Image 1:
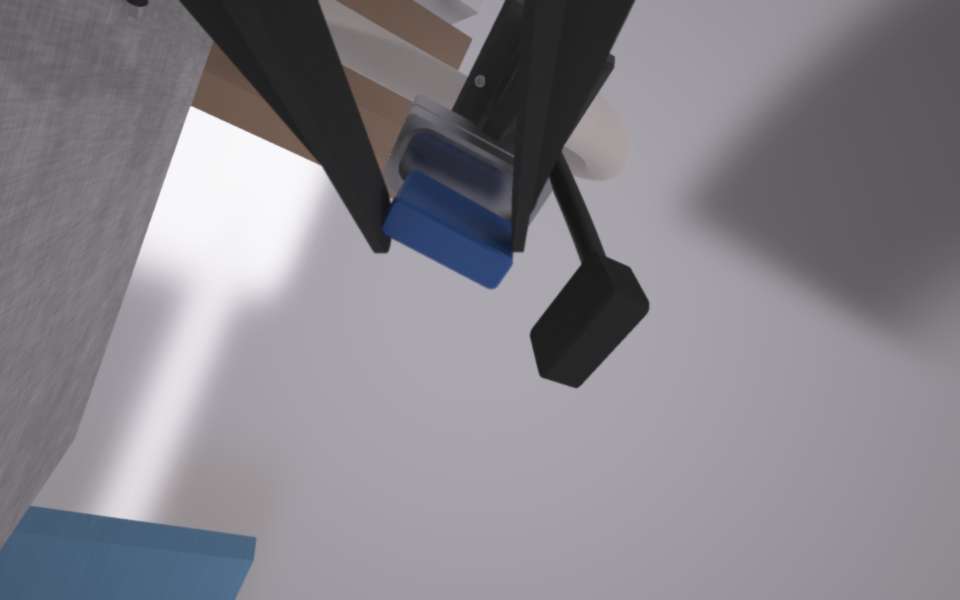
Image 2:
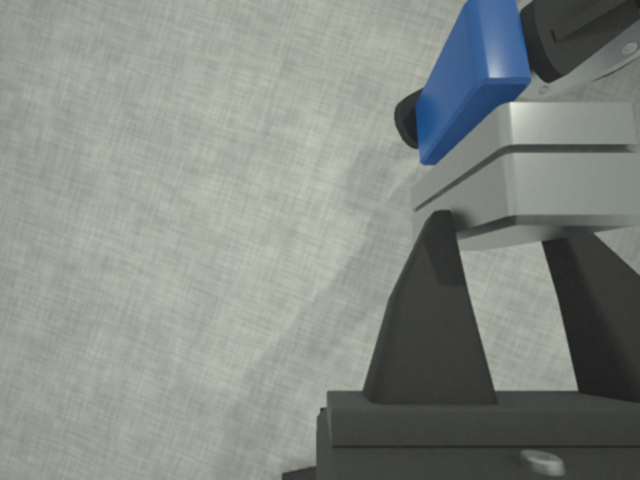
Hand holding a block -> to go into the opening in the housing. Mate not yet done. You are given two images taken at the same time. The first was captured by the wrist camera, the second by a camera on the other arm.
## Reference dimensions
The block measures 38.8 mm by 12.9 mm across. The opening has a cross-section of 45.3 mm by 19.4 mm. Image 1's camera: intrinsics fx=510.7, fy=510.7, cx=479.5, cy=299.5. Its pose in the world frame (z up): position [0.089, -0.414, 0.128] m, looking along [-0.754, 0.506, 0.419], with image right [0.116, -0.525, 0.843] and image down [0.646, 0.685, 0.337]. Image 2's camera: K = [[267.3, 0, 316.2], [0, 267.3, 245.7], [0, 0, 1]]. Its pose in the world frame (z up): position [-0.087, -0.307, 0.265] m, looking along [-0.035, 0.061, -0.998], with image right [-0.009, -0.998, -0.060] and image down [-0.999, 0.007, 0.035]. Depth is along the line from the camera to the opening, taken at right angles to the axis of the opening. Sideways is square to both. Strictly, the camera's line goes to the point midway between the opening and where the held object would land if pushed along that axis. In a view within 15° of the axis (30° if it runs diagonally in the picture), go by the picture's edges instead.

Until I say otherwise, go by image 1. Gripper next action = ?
Tilt the block's tail end 5° right and 2° farther from the camera, pivoting on its leading end. Shift the block 5.9 mm closer to the camera. Then slide it straight in.

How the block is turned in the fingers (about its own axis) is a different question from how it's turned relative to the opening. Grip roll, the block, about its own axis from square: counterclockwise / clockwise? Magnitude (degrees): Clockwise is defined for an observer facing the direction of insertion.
clockwise, 30°

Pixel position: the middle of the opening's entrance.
(465, 185)

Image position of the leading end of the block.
(457, 212)

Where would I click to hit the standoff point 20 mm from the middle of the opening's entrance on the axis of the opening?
(463, 212)

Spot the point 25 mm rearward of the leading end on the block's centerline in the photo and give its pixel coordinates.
(446, 246)

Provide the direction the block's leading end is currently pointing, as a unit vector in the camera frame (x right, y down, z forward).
[0.09, -0.54, 0.84]

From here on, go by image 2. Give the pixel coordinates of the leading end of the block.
(463, 134)

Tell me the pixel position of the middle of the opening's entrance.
(485, 161)

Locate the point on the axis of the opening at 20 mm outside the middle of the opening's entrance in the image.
(480, 97)

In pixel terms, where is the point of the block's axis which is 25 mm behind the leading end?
(455, 63)

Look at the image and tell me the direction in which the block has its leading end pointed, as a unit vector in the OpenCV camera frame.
[-0.01, 0.98, -0.21]

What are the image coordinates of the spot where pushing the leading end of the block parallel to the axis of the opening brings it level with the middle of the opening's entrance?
(465, 160)

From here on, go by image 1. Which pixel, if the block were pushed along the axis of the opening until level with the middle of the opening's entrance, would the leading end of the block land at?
(458, 201)

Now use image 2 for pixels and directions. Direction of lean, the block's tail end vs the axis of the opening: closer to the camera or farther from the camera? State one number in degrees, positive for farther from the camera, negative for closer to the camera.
5

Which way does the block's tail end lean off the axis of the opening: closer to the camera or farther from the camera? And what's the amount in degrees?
farther, 5°

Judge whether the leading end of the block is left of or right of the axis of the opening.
left

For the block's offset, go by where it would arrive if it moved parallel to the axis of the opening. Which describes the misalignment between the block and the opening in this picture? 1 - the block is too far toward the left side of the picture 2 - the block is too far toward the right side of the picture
1
